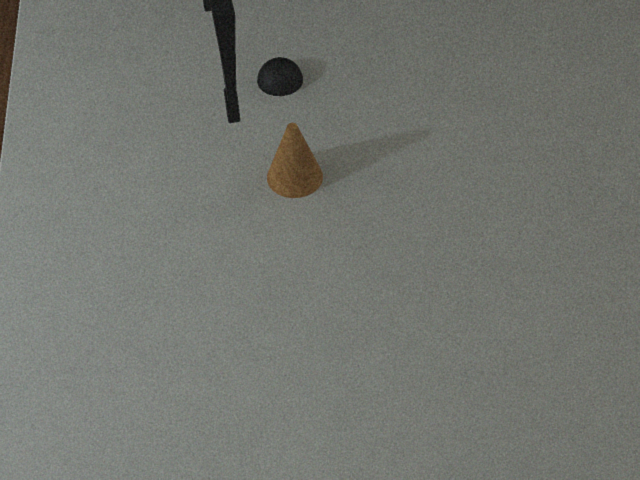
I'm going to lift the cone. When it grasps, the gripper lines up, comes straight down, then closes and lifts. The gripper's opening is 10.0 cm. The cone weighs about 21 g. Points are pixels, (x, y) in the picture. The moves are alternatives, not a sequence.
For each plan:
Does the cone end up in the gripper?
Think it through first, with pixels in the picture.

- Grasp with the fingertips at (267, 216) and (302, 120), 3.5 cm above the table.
Way in: clear.
The fingers overlap it by 2.1 cm from their tips.
Width at the pads: 2.0 cm
Once gripped, the pads press on it about 20° from head-on.
Weight: about 21 g
Center of mass: (294, 162), 0.0 cm horizontally from the middle of where it's gripped
The pads can hold that.
Answer: Yes.

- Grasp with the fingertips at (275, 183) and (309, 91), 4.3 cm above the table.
Way in: clear.
The fingers overlap it by 1.2 cm from their tips.
Width at the pads: 1.4 cm
Once gripped, the pads press on it about 20° from head-on.
Weight: about 21 g
Center of mass: (294, 162), 0.1 cm horizontally from the middle of where it's gripped
The pads can hold that.
Answer: Yes.

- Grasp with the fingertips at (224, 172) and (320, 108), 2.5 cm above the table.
Way in: clear.
Between the pads: nothing. They close 0.7 cm to the side of it.
Answer: No.
